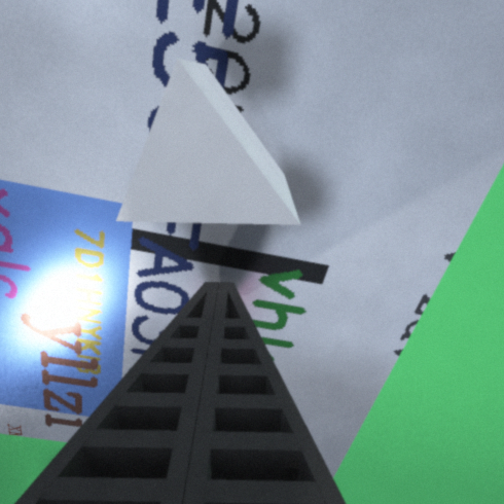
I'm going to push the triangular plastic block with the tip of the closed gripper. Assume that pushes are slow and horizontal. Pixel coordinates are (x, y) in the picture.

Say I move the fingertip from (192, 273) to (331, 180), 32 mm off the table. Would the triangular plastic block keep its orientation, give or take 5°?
No
